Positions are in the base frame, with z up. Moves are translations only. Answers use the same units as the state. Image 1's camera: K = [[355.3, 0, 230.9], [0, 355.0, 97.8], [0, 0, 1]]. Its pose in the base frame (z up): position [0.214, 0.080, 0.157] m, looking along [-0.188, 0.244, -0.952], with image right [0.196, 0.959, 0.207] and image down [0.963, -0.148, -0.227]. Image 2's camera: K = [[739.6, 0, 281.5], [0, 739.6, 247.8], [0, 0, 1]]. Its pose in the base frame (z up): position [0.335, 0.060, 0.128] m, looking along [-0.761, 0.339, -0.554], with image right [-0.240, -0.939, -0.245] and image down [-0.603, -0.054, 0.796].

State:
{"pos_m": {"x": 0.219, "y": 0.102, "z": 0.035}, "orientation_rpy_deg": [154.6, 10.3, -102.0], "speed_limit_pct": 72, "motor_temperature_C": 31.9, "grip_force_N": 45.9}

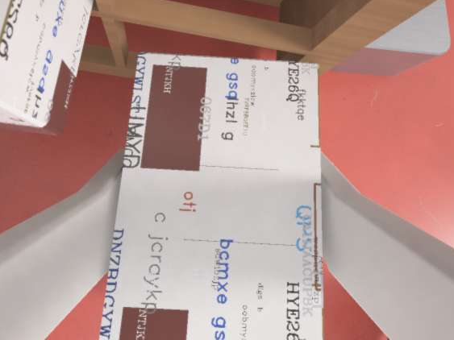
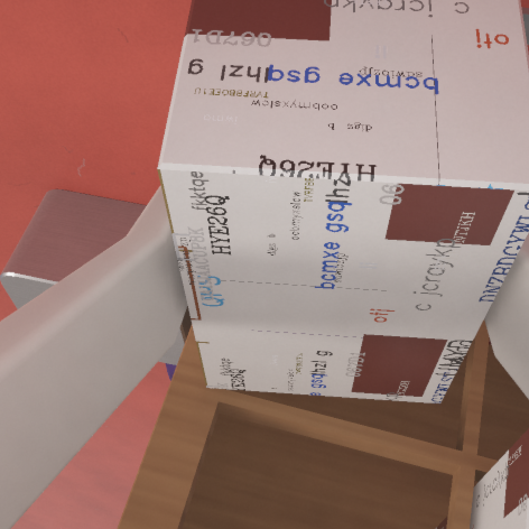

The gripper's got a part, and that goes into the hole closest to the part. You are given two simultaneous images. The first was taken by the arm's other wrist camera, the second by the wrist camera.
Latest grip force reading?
45.9 N

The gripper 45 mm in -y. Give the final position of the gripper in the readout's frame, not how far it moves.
{"x": 0.219, "y": 0.057, "z": 0.035}
